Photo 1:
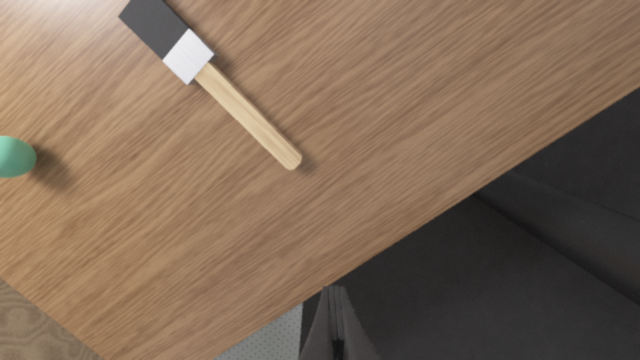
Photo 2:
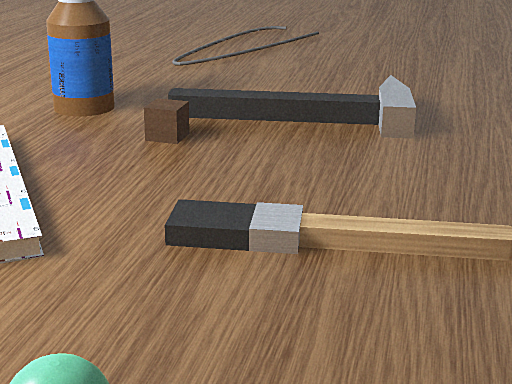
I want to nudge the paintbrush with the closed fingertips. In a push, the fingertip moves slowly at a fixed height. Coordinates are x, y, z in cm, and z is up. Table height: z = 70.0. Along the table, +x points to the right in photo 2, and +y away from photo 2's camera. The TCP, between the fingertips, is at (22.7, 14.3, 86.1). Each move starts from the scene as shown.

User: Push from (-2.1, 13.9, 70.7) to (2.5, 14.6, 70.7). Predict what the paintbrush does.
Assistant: It slides along with almost no turn.

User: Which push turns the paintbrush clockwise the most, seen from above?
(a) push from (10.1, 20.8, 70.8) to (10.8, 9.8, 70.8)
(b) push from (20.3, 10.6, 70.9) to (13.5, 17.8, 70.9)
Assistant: (a)
